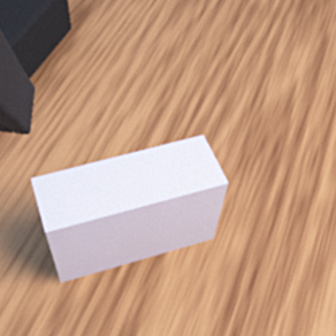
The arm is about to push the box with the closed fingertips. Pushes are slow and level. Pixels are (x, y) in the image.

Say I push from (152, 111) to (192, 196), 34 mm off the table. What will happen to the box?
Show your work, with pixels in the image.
In the image, it goes mostly down.
The center of mass is at (129, 211). Projected to the push's height, it's at (129, 206).
The push's line passes right of the center of mass.
Pushing down, right of the center of mass, turns it clockwise.
Answer: It slides, and turns clockwise by about 45° (seen from above).
